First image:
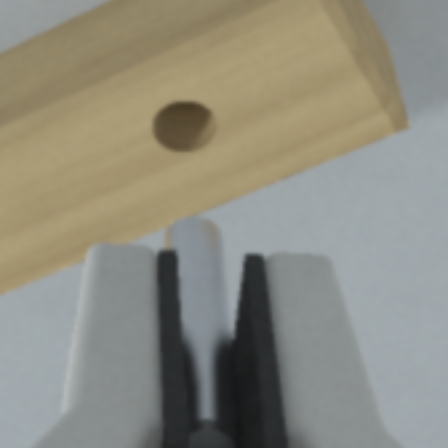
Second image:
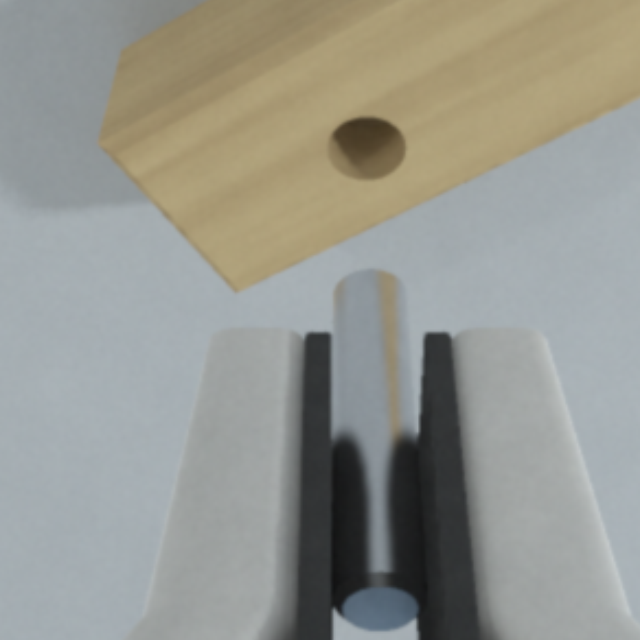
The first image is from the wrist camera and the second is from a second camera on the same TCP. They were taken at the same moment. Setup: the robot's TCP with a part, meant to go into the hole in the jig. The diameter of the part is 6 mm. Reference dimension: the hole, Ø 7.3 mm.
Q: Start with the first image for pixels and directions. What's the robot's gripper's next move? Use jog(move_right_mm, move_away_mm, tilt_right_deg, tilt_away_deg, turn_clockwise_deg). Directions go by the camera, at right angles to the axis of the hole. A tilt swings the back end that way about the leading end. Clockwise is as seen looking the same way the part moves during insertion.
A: jog(-0.1, 0.2, 0, 0, 0)
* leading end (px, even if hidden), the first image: (192, 234)
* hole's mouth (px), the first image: (184, 126)
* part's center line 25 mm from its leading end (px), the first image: (204, 412)
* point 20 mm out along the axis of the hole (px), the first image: (192, 241)
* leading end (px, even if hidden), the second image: (370, 291)
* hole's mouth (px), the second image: (366, 149)
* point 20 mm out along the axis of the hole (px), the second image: (371, 295)
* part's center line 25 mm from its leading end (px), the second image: (378, 551)
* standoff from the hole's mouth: 19.3 mm
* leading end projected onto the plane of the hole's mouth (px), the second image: (365, 151)
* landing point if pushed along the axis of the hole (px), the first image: (185, 125)
